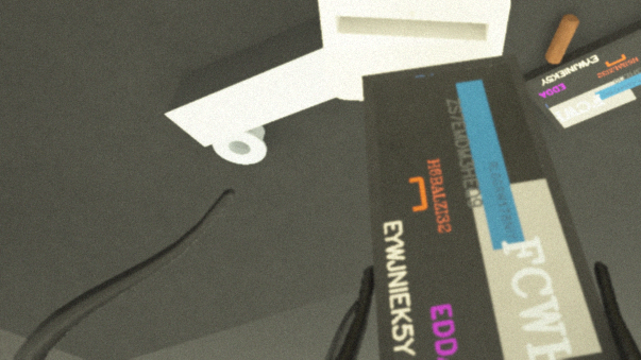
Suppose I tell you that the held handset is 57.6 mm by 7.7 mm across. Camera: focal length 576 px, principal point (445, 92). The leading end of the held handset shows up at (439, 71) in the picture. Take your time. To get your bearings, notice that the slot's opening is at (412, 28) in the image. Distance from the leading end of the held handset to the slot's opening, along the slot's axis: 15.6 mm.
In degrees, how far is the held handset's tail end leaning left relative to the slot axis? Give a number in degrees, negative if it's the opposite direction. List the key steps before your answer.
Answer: Tip at (439, 71)
50 mm back along its center line: (461, 179)
If it were straight, that would be at (437, 178)
The difference has a component of 23.9 px right
At about 3.17 px/mm, that's 23.9 / 3.17 = 7.5 mm
Its tail end leans asin(7.5 / 50) = 9° that way, so its tip points left
Answer: -9
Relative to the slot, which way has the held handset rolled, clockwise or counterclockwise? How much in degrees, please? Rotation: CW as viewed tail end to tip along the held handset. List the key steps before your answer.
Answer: Across its tip, its midline runs from (363, 82) to (514, 60)
Matched to the slot, that would run from (362, 75) to (513, 67)
So it's rolled about 7° counterclockwise
Answer: Counterclockwise, 7°
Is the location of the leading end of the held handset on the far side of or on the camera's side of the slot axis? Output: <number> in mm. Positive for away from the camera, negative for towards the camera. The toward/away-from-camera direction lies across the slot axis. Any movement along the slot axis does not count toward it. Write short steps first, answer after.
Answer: Tip at (439, 71), slot at (412, 28)
Gap along the axis ≈ 15.6 mm
Pushed straight in, it lands at (439, 44)
Its miss has a component of 14.4 px away from the camera
Scale that way ≈ 1.99 px/mm
Offset = 14.4 / 1.99 = 7.2 mm
Answer: 7.2
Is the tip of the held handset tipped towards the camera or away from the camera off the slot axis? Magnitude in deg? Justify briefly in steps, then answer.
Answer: If it were straight, the held handset would be seen about 43° from end-on
It's seen about 44° from end-on
Its tail end leans 44 - 43 = 1° away from the camera, so its tip points towards the camera
Answer: Towards, 1°
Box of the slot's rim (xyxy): [334, 15, 489, 41]
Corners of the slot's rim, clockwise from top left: (334, 15), (489, 23), (486, 41), (336, 33)
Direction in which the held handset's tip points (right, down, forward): [-0.14, -0.71, 0.69]
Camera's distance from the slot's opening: 22.4 cm
